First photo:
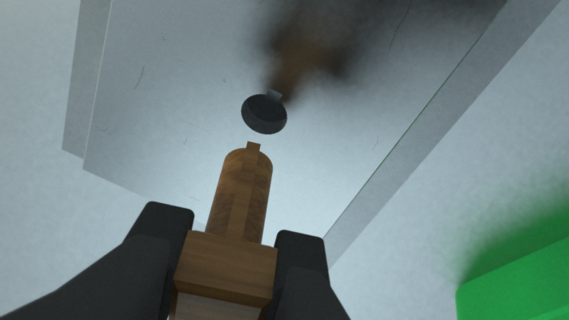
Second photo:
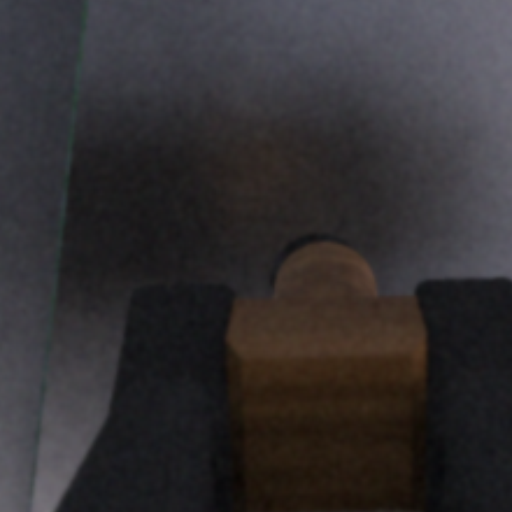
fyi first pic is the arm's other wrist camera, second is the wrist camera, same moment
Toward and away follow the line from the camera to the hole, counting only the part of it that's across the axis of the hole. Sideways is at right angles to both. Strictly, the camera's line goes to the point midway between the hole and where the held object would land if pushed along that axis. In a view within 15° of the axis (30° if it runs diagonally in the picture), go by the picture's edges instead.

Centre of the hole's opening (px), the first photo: (264, 114)
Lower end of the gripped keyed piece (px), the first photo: (248, 165)
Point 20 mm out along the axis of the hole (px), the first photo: (234, 179)
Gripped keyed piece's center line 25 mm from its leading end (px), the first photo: (223, 283)
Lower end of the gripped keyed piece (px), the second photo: (325, 289)
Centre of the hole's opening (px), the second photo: (317, 278)
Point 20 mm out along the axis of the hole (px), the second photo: (347, 353)
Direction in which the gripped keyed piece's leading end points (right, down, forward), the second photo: [-0.03, -0.21, 0.98]
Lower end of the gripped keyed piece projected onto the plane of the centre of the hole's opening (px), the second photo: (308, 250)
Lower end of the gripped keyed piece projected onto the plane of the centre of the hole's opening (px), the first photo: (264, 127)
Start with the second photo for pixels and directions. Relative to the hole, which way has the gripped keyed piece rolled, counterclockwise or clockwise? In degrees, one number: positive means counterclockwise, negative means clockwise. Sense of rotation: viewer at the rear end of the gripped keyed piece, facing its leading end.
+10
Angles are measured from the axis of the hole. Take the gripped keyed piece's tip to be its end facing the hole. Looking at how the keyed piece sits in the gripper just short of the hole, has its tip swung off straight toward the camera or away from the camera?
Its tip has swung 4° away from the camera.
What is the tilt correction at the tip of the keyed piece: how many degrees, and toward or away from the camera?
4° toward the camera
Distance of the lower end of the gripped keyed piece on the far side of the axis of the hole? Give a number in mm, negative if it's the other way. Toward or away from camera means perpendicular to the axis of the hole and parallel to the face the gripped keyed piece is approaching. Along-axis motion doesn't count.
-3.1
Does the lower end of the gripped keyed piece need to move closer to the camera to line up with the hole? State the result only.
No
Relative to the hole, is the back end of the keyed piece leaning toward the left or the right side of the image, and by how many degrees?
Toward the left side, 6 degrees
